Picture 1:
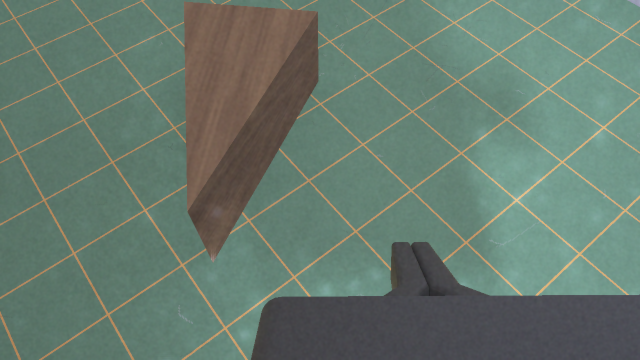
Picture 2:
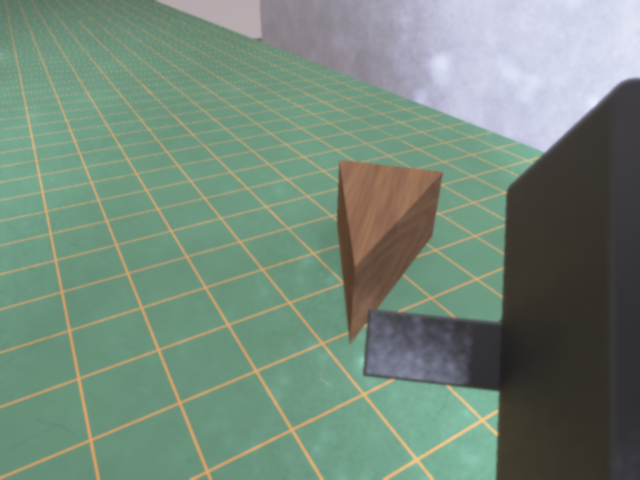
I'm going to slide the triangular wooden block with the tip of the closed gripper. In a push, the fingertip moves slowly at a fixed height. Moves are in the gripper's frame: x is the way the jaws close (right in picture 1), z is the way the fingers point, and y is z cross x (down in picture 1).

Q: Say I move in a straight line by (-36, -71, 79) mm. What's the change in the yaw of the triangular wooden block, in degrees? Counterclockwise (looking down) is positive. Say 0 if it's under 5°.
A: 16
